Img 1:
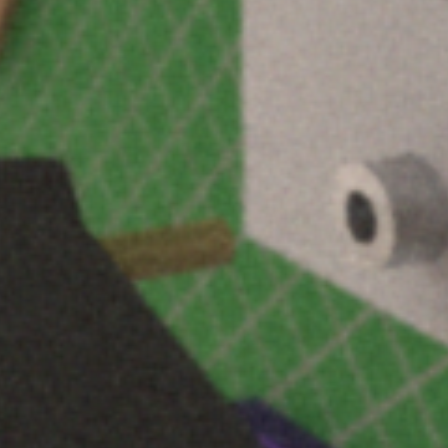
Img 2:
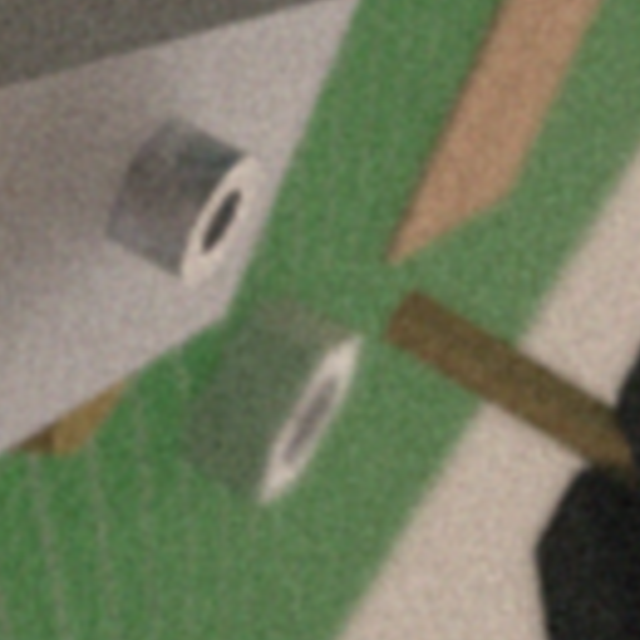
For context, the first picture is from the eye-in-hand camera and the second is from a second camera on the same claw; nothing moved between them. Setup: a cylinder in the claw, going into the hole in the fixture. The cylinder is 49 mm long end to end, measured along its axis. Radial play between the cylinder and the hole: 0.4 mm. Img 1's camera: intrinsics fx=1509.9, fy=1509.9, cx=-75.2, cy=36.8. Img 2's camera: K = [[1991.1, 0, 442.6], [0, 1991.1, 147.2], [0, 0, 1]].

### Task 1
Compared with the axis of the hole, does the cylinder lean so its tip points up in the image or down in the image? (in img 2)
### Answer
Up
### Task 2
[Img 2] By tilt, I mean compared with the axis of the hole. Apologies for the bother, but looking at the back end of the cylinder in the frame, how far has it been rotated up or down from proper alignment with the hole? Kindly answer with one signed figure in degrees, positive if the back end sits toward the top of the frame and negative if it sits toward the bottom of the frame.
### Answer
-2.4°
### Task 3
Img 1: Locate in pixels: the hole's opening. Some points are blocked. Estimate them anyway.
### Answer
[360, 217]
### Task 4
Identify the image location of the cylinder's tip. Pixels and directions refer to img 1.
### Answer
[221, 242]
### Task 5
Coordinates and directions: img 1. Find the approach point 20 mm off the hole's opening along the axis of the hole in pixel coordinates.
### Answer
[164, 250]
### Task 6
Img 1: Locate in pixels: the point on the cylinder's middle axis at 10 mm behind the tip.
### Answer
[122, 258]
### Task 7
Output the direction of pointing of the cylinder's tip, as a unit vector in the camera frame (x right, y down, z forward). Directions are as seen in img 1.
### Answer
[0.93, -0.09, 0.36]
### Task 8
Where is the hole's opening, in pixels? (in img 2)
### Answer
[221, 220]
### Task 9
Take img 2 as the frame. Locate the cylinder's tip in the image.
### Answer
[399, 313]
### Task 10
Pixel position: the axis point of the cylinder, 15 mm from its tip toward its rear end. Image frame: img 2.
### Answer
[588, 426]
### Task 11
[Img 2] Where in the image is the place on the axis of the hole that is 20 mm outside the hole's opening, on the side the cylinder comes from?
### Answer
[471, 356]
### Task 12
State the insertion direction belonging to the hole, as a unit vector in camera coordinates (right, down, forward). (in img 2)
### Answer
[-0.87, -0.45, 0.20]
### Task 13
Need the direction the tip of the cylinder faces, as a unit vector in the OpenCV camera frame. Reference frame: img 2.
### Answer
[-0.84, -0.48, 0.24]
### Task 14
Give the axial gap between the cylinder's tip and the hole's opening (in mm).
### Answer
14 mm
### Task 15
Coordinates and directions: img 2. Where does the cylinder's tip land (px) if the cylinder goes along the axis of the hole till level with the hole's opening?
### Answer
[223, 218]
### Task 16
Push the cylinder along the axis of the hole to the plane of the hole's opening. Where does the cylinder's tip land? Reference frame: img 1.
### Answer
[359, 218]
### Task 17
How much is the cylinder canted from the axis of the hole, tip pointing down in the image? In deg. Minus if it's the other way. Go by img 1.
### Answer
0.1
